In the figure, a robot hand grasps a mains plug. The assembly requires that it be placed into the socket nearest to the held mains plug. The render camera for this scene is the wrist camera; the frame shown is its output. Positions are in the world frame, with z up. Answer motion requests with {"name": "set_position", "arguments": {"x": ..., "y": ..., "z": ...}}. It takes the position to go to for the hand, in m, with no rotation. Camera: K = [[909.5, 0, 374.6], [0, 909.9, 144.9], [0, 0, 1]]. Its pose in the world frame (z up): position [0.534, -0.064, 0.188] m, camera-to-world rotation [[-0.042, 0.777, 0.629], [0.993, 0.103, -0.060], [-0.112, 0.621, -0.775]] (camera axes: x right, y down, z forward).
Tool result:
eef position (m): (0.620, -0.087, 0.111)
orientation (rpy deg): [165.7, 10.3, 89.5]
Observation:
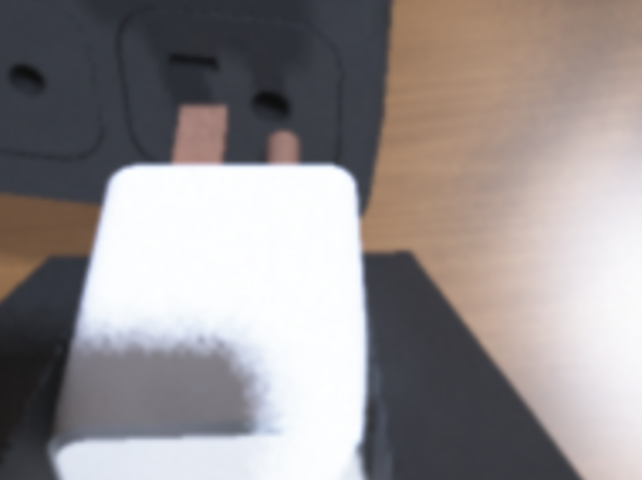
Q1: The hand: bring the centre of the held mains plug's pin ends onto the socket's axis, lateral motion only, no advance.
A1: {"name": "set_position", "arguments": {"x": 0.616, "y": -0.090, "z": 0.111}}
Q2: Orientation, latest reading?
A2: [165.7, 10.3, 89.5]
